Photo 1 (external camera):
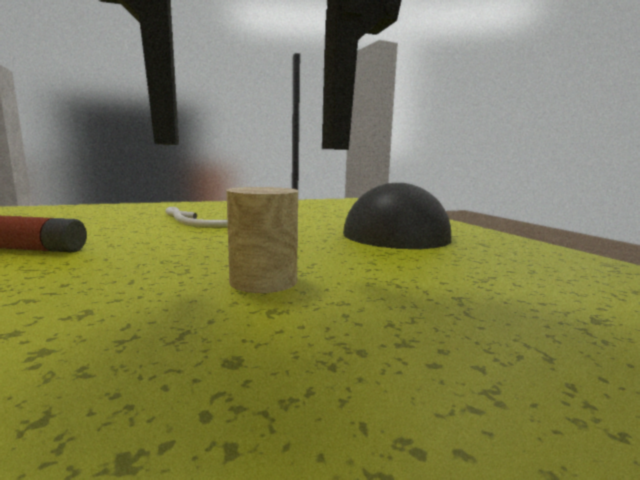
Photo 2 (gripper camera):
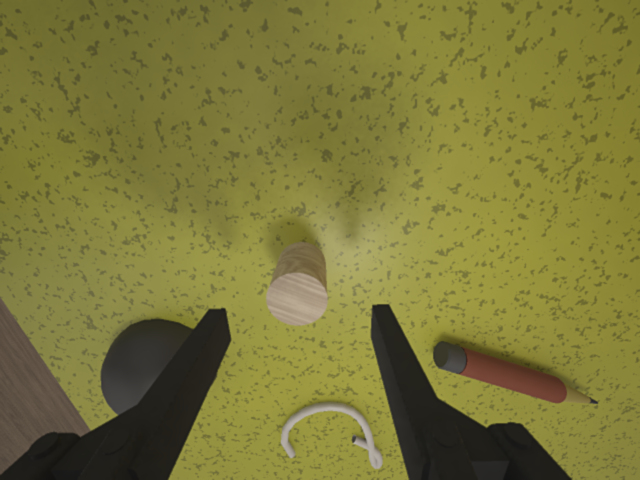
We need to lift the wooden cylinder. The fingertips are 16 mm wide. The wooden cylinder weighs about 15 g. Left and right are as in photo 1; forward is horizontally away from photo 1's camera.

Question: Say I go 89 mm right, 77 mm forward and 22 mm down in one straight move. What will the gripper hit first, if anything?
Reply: Nothing
